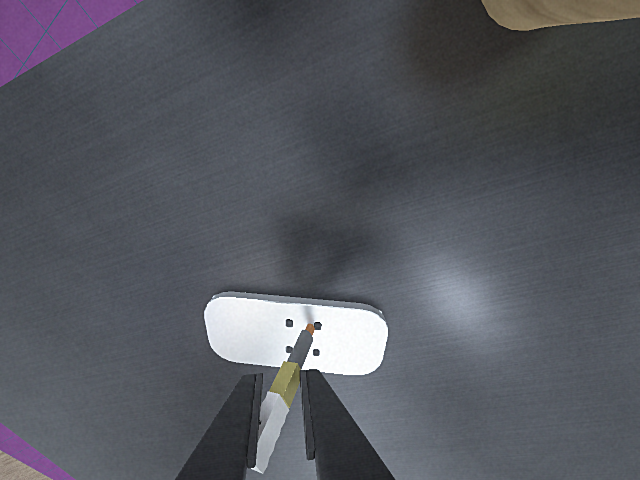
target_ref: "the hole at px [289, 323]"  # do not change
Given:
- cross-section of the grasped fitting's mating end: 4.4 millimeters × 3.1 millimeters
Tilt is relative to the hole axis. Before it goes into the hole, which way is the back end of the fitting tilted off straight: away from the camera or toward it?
The back end is tilted 11° away from the camera.
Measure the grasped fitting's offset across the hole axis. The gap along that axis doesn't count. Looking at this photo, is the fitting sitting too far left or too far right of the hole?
It's sitting too far right.
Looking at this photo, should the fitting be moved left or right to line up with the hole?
It should be moved left.
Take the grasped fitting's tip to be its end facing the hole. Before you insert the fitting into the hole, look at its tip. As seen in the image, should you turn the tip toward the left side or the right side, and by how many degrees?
The left side, 13 degrees
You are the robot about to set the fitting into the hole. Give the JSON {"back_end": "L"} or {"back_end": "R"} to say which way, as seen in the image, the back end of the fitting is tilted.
{"back_end": "L"}
